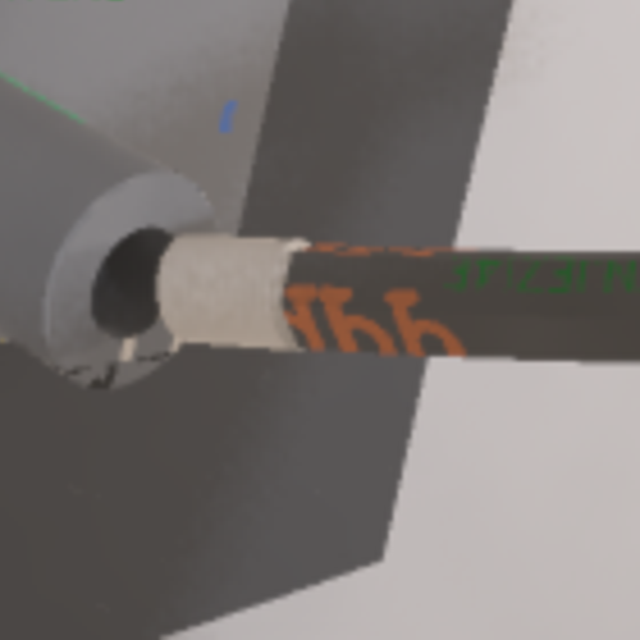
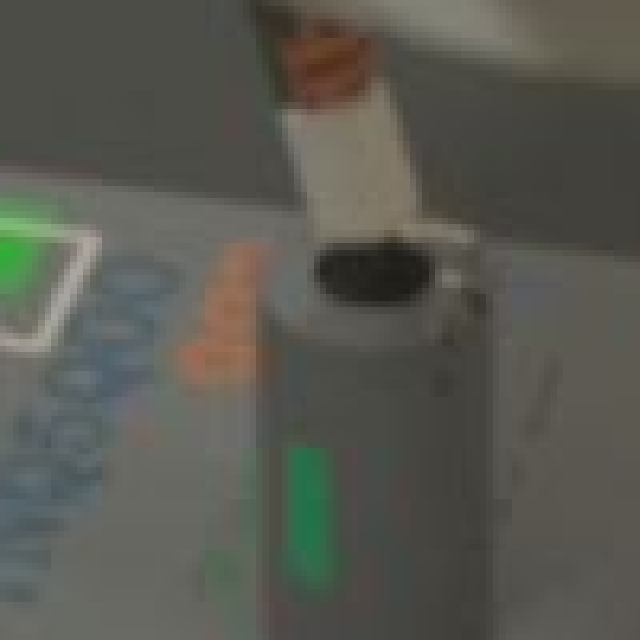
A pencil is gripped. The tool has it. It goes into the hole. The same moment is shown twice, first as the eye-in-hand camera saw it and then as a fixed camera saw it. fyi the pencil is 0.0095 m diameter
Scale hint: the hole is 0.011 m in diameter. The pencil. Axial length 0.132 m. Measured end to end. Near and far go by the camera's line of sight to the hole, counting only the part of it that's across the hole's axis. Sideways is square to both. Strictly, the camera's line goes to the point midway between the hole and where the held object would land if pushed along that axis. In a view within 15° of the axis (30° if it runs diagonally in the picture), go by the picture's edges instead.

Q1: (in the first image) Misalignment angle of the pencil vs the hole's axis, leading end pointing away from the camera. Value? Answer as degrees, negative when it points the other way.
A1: -1
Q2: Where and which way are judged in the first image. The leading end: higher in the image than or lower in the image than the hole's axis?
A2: Higher
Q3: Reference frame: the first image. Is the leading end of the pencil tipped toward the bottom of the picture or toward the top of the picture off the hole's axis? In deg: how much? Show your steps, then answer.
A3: Leading end at (178, 287)
30 mm back along its center line: (489, 303)
If it were straight, that would be at (445, 433)
The difference has a component of 136.0 px toward the top of the picture
At about 12.17 px/mm, that's 136.0 / 12.17 = 11.2 mm
Its rear end leans asin(11.2 / 30) = 22° that way, so its leading end points toward the bottom of the picture
Answer: Down, 22°
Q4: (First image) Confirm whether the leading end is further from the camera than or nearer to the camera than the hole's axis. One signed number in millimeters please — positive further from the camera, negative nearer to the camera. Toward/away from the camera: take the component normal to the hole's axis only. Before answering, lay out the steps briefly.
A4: The first image: leading end at (178, 287), hole at (136, 283)
The second image: leading end at (371, 227), hole at (375, 271)
Let g be the gap along the axis, d the offset away from the first image's camera, and s the offset downward in the first image
s ≈ -1.6 mm
In the first image it looks 3.3 mm out along the axis: 0.78 g + 0.63 d = 3.3
In the second image it looks -0.3 mm across the axis (right is positive): 0.66 d + 0.75 s = -0.3
Solving: g = 3.1 mm, d = 1.4 mm
Answer: 1.4
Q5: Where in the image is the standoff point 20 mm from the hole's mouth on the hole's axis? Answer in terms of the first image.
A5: (303, 379)
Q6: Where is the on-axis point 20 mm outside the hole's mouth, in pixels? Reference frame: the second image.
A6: (374, 82)
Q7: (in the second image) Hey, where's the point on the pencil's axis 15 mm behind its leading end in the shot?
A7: (323, 71)
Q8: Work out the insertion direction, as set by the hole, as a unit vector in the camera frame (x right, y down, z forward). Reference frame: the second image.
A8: [-0.01, 0.80, 0.60]
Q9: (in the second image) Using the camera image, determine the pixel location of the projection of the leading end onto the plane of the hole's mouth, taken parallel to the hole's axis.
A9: (371, 256)
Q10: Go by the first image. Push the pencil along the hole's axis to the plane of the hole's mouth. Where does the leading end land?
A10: (154, 273)
